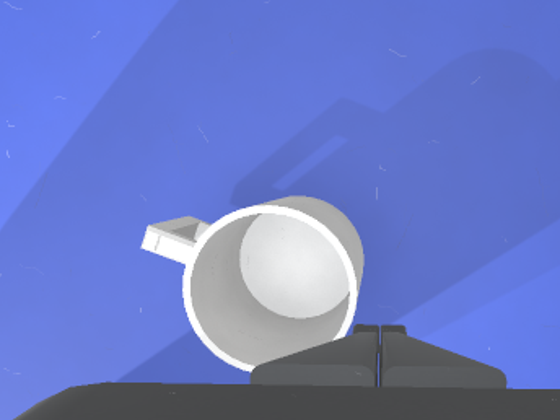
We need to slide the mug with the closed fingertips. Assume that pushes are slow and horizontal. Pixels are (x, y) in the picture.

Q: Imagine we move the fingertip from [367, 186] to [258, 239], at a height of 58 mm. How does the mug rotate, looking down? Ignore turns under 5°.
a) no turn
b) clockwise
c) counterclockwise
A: c
